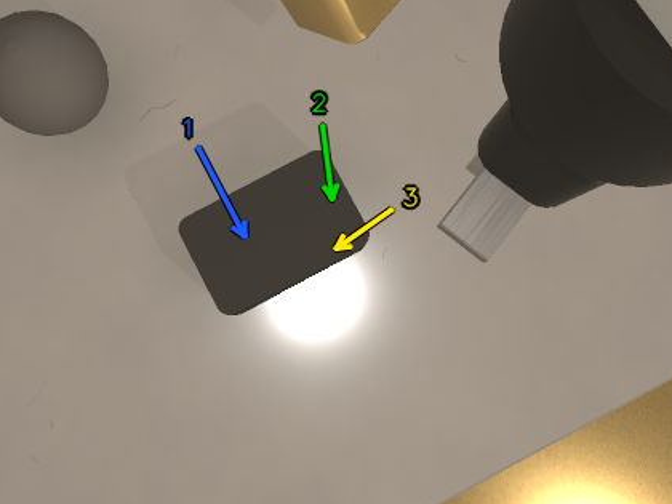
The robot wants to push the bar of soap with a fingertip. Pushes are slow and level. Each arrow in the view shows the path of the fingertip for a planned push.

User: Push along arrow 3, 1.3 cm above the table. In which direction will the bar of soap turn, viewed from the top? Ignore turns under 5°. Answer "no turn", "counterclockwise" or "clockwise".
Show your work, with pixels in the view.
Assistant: The push goes from (391, 209) to (336, 248).
In the view, it goes mostly left.
The center of mass is at (276, 234).
The push's line passes below the center of mass.
Pushing left, below the center of mass, turns it clockwise.
Answer: clockwise
